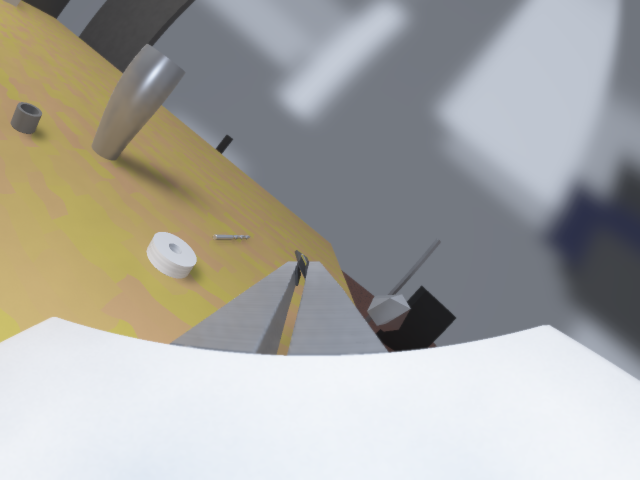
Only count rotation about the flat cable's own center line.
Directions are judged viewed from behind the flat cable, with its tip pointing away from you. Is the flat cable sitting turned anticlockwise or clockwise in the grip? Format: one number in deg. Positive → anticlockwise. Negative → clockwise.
23

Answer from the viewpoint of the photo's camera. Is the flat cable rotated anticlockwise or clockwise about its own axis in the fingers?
anticlockwise

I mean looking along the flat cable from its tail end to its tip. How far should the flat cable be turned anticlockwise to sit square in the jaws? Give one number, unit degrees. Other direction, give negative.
-23

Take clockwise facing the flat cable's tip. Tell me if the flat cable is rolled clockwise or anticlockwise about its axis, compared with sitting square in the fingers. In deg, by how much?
23° clockwise
